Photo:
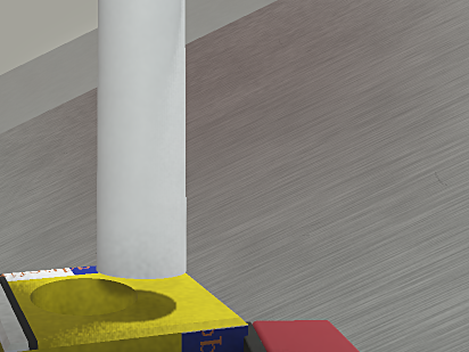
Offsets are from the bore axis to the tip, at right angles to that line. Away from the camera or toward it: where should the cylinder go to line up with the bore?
Away from it
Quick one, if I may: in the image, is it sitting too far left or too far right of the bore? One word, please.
right
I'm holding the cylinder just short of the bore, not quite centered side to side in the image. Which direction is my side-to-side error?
Rightward.
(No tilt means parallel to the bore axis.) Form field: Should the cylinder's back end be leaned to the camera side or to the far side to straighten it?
The back end should be leaned 7° to the camera side.
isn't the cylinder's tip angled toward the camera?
yes
